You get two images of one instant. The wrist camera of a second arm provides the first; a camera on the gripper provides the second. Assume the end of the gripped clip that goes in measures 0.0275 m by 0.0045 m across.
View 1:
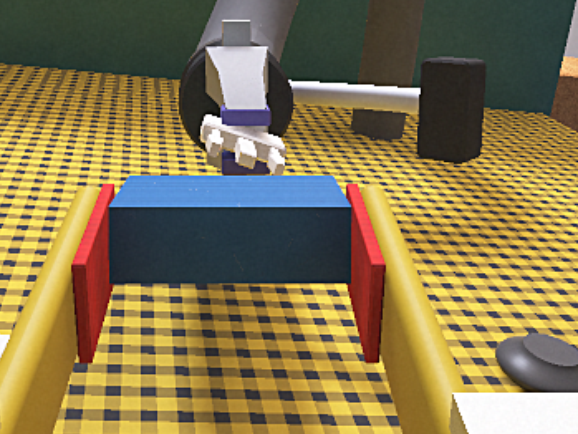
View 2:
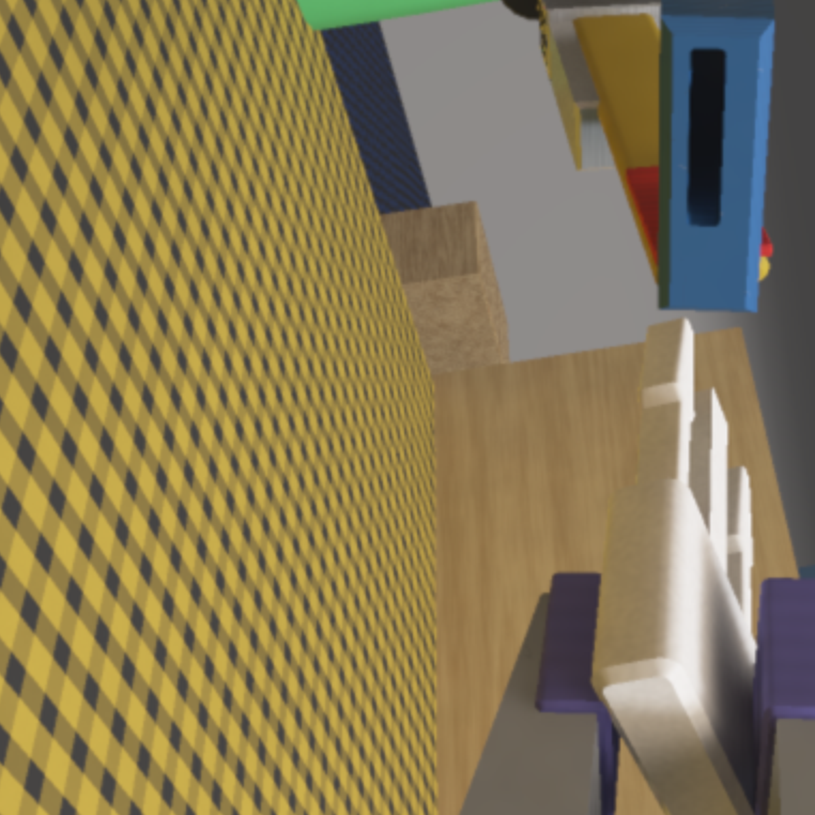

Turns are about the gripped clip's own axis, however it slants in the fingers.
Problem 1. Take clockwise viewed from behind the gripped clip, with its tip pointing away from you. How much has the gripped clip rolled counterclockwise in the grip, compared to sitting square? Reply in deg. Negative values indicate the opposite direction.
18

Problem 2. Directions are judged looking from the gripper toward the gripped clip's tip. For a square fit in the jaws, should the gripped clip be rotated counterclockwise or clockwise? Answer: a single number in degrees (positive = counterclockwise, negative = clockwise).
-18
